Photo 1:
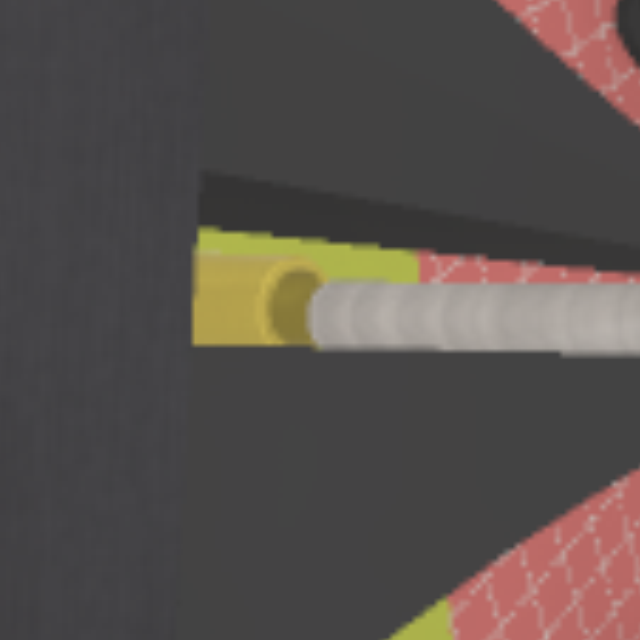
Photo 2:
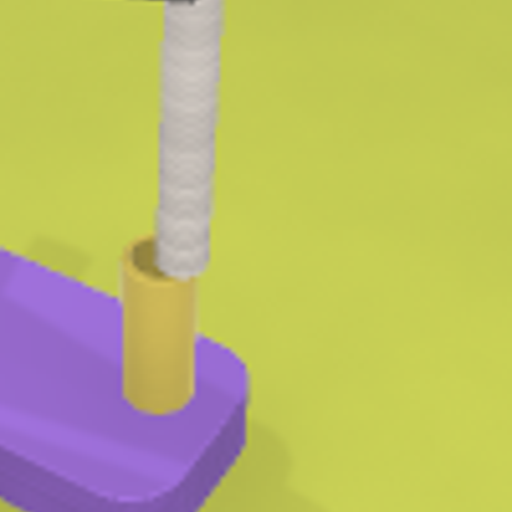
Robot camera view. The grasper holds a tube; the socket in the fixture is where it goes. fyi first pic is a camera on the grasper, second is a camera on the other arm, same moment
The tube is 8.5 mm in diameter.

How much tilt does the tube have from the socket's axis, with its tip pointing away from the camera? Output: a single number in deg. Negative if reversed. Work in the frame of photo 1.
0

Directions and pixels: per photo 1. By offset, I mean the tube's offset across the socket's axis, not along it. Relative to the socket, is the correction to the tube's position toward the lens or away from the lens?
Toward the lens
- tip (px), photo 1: (332, 316)
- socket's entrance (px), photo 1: (299, 307)
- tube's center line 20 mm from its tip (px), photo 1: (476, 317)
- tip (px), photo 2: (182, 260)
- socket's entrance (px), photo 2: (159, 256)
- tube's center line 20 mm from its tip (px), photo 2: (186, 162)
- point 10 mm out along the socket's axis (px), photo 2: (160, 209)
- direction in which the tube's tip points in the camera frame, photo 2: [-0.02, 0.80, 0.60]
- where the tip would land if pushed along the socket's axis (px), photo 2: (182, 266)
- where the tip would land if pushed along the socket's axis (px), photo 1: (323, 315)

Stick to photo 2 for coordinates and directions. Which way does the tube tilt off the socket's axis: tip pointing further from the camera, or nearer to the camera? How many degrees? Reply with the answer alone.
nearer, 1 deg

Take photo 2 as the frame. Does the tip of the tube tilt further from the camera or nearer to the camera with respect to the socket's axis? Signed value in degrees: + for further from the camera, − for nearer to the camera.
-1

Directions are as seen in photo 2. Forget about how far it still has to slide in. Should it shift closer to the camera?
No

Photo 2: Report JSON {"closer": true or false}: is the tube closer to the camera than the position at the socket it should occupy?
{"closer": true}
